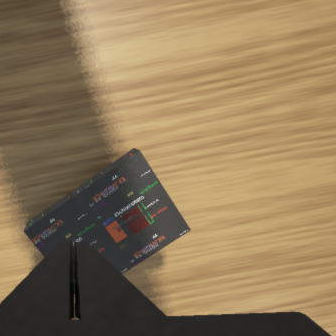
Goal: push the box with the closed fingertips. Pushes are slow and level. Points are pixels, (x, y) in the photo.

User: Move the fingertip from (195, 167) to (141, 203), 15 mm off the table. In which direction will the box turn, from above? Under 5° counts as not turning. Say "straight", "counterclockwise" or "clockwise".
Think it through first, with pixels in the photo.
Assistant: In the photo, it goes mostly left.
The center of mass is at (106, 226).
The push's line passes through the center of mass.
Pushing left, through the center of mass, slides it with almost no turn.
Answer: straight
